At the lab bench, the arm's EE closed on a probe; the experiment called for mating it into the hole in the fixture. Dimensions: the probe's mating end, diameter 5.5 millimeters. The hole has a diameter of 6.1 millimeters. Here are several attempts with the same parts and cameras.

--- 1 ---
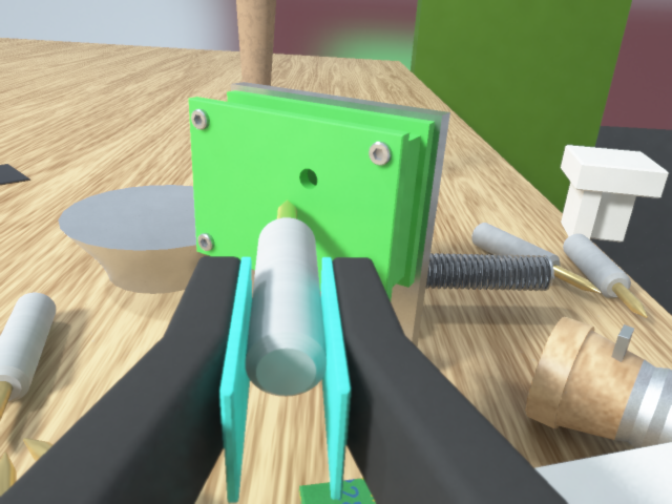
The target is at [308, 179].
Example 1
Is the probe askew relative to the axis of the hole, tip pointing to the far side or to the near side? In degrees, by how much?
far side, 28°

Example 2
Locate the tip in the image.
[287, 201]

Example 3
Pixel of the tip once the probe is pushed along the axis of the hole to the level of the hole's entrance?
[288, 200]

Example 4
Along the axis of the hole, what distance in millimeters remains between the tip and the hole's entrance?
0 mm

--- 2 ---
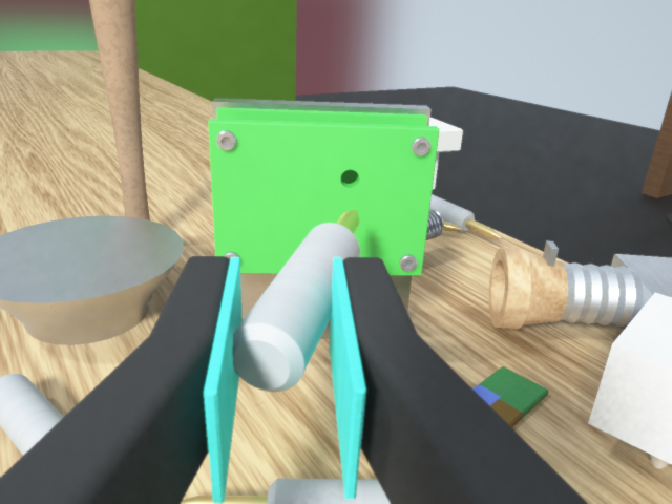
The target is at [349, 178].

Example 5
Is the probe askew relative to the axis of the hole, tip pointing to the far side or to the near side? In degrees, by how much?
far side, 5°

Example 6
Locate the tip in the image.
[356, 210]

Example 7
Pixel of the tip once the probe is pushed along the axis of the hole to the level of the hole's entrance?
[351, 191]

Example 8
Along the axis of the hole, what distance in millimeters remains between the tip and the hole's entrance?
18 mm

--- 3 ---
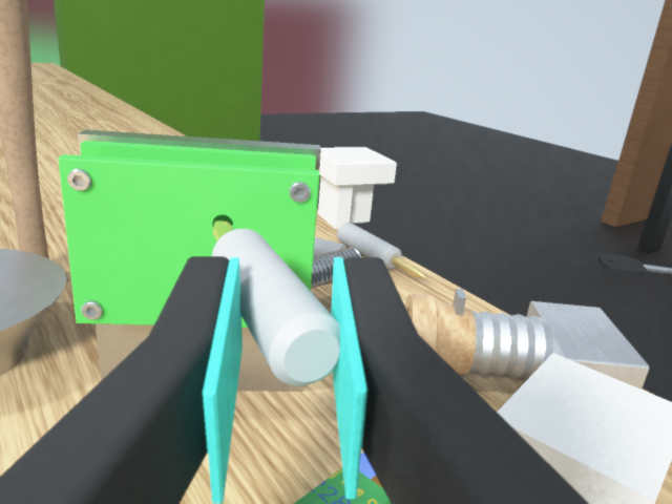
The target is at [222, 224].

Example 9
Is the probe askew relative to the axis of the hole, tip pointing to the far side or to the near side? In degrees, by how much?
far side, 7°

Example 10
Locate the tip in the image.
[216, 222]

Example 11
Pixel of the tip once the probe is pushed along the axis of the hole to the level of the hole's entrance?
[216, 221]

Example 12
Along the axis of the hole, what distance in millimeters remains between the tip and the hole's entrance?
0 mm

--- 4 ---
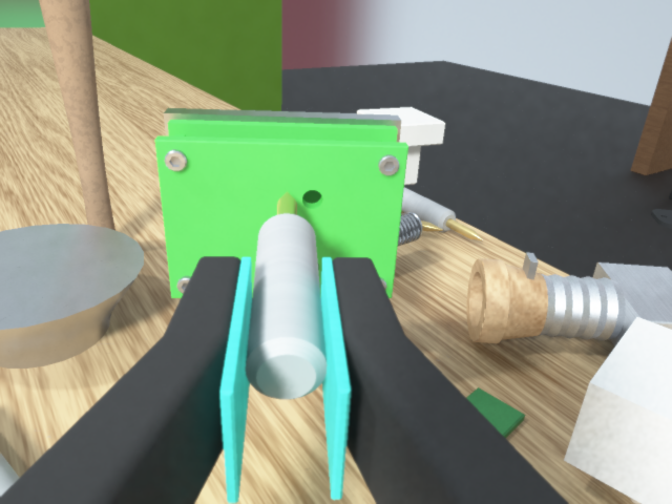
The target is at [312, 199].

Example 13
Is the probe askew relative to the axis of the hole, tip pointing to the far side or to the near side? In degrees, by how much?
near side, 2°

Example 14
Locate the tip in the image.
[287, 193]

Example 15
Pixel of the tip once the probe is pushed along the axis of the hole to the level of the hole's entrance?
[287, 191]

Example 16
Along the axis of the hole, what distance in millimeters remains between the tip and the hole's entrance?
1 mm

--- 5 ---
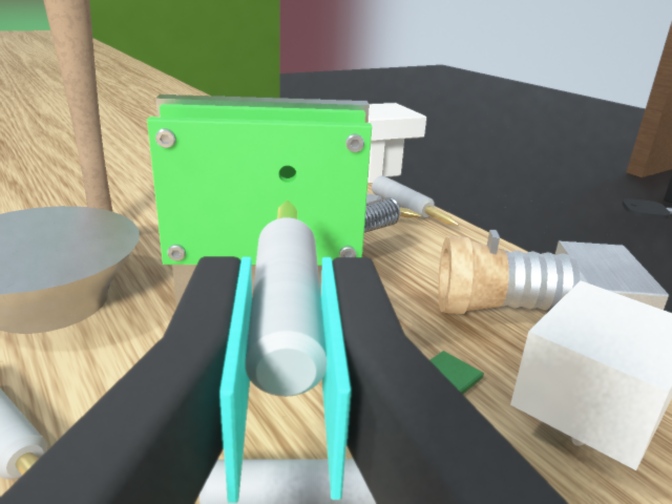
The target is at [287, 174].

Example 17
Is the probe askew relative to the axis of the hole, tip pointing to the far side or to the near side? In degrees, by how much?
0°

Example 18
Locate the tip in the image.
[287, 201]

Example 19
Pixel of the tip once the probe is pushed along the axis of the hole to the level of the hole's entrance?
[287, 174]

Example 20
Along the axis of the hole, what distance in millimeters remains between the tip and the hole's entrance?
25 mm
